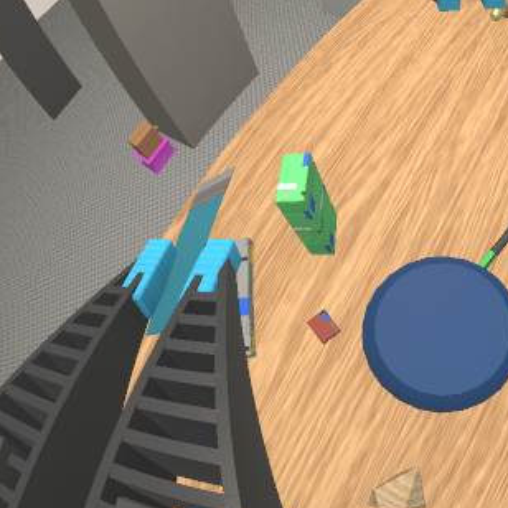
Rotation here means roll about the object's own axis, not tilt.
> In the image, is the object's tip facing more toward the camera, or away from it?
away
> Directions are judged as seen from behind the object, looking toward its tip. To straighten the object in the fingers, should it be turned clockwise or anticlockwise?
clockwise
